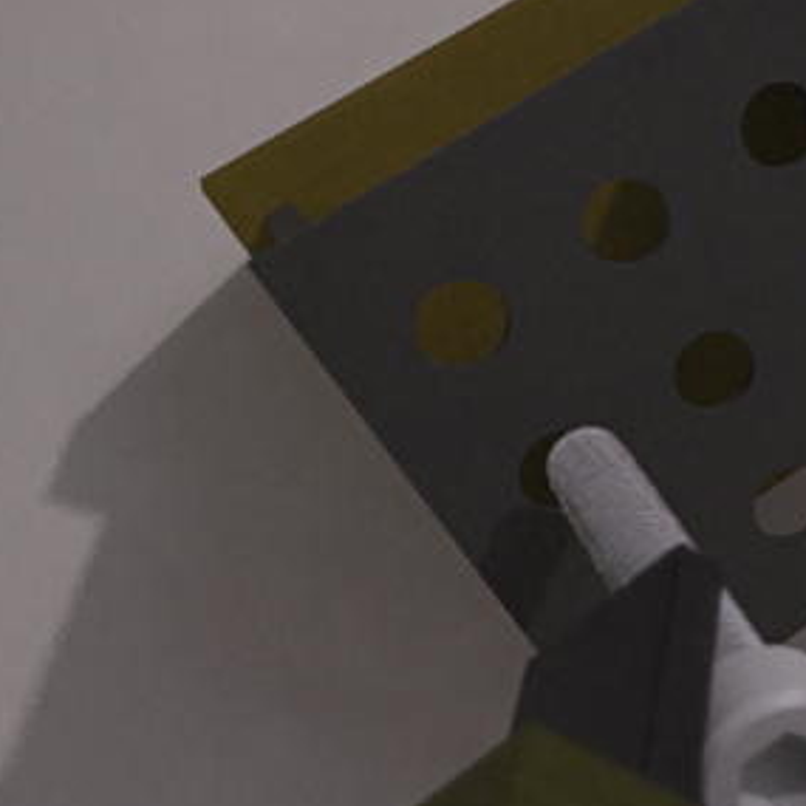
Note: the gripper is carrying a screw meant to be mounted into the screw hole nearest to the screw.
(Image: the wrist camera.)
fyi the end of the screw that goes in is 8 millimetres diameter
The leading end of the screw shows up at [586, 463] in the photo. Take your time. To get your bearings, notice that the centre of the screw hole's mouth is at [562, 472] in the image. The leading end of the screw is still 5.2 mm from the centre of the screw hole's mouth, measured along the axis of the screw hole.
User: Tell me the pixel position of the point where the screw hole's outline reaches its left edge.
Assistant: [519, 479]

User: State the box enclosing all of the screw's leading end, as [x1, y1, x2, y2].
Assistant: [546, 427, 624, 500]

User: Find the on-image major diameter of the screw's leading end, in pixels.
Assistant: 80

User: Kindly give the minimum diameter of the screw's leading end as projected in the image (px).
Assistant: 70

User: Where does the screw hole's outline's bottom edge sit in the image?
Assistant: [566, 512]

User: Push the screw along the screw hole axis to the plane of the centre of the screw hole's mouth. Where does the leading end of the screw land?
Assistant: [572, 446]

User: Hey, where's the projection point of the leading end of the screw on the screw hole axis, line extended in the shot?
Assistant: [575, 490]

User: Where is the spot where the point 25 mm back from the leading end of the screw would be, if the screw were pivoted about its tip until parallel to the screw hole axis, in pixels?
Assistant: [664, 566]

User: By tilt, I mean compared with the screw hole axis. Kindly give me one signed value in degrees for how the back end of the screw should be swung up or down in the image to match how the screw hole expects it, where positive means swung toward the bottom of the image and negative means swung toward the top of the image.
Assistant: -2°

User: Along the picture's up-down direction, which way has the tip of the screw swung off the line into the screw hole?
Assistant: Upward

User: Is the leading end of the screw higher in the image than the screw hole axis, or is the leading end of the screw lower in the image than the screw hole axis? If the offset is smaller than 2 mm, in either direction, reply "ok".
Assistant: higher

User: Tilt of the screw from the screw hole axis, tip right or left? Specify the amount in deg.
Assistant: 1 deg right
